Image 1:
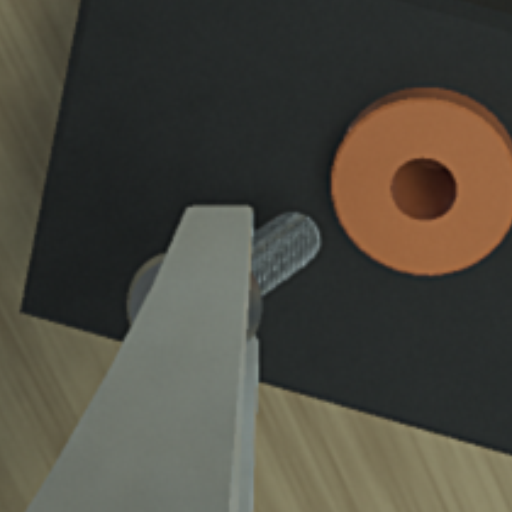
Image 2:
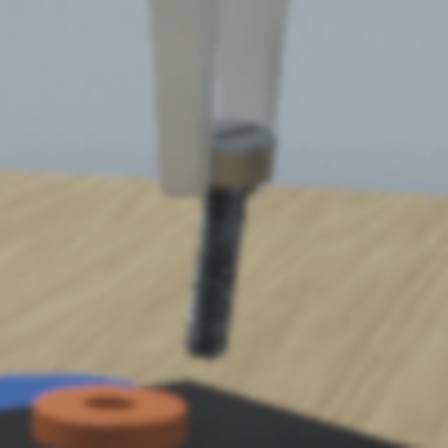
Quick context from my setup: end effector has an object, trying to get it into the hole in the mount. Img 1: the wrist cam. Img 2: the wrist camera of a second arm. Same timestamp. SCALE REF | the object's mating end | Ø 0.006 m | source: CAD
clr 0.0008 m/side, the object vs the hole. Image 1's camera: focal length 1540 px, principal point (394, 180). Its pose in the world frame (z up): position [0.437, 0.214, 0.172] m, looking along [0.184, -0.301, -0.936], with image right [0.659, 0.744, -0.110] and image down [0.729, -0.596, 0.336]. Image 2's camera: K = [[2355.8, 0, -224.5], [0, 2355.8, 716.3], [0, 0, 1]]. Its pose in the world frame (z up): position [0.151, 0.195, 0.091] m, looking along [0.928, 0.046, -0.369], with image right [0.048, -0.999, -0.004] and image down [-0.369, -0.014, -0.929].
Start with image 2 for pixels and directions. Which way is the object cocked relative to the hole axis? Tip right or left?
Left
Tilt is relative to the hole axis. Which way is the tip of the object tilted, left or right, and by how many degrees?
Left, 3 degrees
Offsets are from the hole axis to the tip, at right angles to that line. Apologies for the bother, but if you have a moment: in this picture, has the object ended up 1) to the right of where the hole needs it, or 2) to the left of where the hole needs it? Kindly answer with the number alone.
1
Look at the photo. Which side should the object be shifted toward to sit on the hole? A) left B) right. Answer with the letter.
A
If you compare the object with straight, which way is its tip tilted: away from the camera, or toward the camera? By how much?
Away from the camera, 12 degrees
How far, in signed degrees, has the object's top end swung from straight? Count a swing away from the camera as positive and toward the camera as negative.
-12°
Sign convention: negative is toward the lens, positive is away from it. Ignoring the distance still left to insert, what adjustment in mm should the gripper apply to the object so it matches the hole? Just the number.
5.2
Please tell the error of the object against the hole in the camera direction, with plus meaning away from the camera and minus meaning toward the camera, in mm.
-5.2 mm
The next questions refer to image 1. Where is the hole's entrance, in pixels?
(423, 189)
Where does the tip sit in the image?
(295, 238)
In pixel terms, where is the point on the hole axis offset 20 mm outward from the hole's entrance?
(405, 257)
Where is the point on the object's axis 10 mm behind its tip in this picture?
(262, 260)
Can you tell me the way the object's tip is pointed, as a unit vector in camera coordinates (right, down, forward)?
[0.27, -0.19, 0.94]
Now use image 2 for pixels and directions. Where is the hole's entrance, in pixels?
(110, 403)
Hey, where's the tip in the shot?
(205, 351)
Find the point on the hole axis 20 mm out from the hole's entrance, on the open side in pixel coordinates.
(117, 258)
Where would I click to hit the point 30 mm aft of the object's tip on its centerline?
(233, 135)
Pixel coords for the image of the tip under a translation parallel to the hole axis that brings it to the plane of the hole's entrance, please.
(201, 415)
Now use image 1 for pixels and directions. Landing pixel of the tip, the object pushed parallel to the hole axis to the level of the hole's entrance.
(308, 208)
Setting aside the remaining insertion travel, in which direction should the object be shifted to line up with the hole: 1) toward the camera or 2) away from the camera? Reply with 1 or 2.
1
